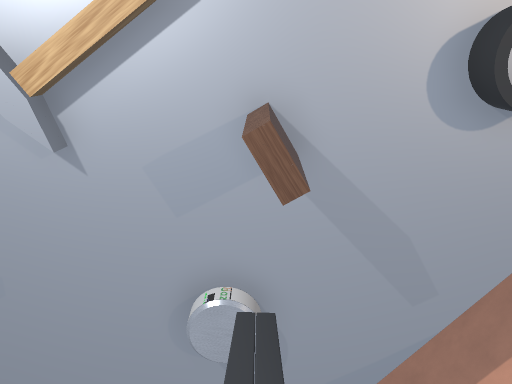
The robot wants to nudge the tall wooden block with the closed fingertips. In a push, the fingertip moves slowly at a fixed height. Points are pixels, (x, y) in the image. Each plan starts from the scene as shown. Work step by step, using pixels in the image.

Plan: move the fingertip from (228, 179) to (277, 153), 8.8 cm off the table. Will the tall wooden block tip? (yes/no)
Center of mass: (274, 147)
The push is 8.8 cm up, and the edge of the base is 1.2 cm past the center of mass.
Tipping takes table friction over about 0.1, and most tables have more.
Answer: yes

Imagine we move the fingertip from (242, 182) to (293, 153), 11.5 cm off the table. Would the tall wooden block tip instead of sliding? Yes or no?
Center of mass: (274, 147)
The push is 11.5 cm up, and the edge of the base is 1.2 cm past the center of mass.
Tipping takes table friction over about 0.1, and most tables have more.
Answer: Yes
